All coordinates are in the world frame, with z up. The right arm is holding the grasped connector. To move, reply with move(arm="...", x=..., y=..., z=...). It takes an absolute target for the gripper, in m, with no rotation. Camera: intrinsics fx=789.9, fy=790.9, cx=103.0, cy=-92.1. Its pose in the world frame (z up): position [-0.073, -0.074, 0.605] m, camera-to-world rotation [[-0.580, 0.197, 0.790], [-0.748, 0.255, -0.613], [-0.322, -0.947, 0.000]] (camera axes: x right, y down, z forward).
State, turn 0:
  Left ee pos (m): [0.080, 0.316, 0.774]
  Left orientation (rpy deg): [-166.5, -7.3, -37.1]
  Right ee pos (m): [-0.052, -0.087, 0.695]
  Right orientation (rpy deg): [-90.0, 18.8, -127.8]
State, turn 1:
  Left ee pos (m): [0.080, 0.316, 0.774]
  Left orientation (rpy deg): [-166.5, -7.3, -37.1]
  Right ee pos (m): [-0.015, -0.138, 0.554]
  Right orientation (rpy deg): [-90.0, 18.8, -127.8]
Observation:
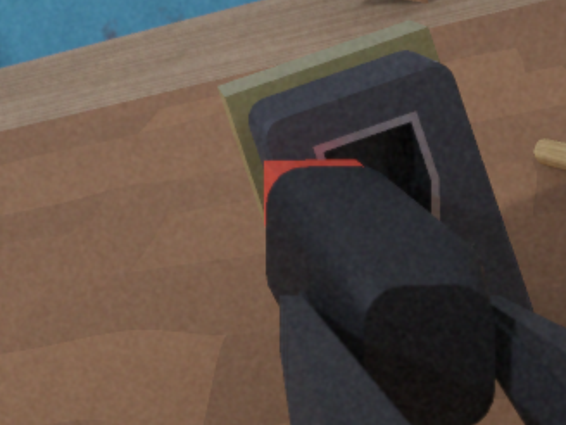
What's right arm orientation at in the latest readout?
[-90.0, 18.8, -127.8]
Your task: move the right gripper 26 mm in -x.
move(arm="right", x=-0.041, y=-0.138, z=0.554)
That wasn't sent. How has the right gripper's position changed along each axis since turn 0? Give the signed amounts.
[0.037, -0.051, -0.141]
